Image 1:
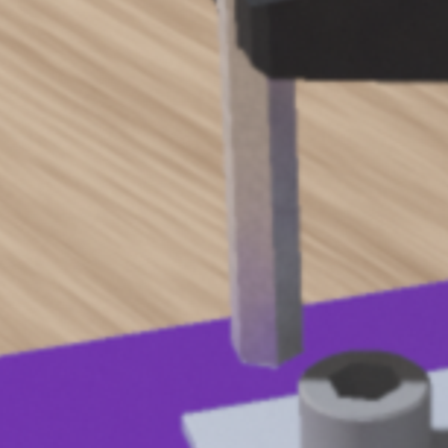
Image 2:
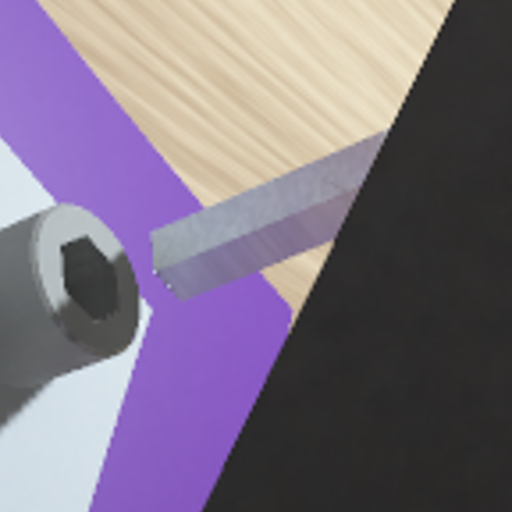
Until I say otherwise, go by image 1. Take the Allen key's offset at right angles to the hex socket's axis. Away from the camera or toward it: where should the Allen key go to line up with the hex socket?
Toward it
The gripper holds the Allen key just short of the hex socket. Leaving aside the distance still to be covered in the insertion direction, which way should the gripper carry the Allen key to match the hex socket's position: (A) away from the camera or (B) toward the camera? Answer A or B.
B
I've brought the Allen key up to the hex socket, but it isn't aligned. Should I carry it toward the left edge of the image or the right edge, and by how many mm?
The right edge, 9.6 mm
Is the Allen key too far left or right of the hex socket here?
left
